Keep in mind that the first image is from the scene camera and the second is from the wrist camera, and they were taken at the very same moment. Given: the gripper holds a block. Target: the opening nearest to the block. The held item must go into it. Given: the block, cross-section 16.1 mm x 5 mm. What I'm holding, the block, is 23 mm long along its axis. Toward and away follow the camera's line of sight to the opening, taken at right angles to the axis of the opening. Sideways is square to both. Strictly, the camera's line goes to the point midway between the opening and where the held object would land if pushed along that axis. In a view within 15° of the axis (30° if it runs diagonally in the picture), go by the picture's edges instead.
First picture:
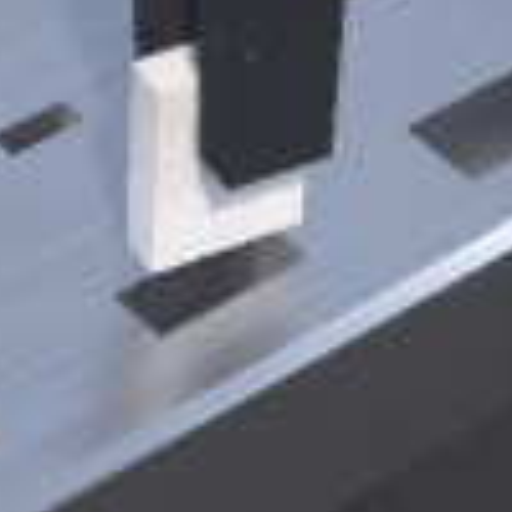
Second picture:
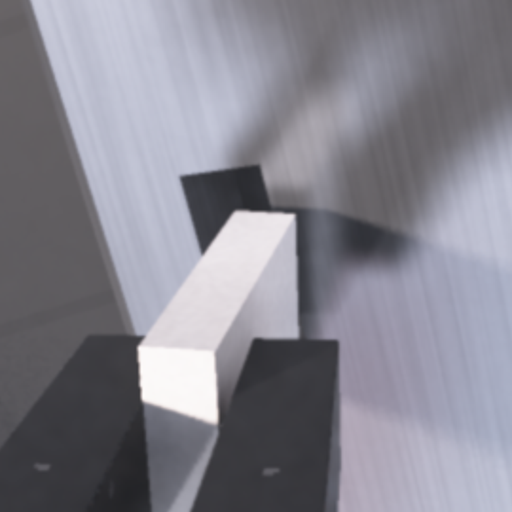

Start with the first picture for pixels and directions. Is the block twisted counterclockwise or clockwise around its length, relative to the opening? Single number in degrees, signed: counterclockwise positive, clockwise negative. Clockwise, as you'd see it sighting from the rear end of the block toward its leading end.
-11.6
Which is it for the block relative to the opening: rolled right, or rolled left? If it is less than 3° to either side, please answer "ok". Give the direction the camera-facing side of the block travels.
left
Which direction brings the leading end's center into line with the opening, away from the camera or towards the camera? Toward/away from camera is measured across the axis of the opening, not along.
towards
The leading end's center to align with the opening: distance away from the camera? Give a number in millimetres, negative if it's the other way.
-3
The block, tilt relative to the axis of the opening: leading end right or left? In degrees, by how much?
right, 1.1°
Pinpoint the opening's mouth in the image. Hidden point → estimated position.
[211, 276]
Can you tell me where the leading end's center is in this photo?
[214, 232]
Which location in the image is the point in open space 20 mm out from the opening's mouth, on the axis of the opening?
[224, 118]
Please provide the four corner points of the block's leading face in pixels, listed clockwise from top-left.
[126, 242], [275, 190], [301, 222], [151, 275]
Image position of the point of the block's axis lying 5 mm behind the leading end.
[216, 193]
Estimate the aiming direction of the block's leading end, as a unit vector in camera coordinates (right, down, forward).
[-0.10, 0.76, 0.64]
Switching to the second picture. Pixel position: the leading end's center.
[268, 300]
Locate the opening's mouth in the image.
[245, 266]
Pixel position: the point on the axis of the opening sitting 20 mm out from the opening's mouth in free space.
[171, 394]
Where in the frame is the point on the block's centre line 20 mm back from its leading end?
[195, 433]
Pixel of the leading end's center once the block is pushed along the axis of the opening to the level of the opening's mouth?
[276, 284]
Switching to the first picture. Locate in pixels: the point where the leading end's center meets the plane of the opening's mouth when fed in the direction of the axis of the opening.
[212, 254]
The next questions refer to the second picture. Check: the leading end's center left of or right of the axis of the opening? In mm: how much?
right, 3 mm
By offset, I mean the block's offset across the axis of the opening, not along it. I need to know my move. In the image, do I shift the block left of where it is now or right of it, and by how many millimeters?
Left of it, 3 mm
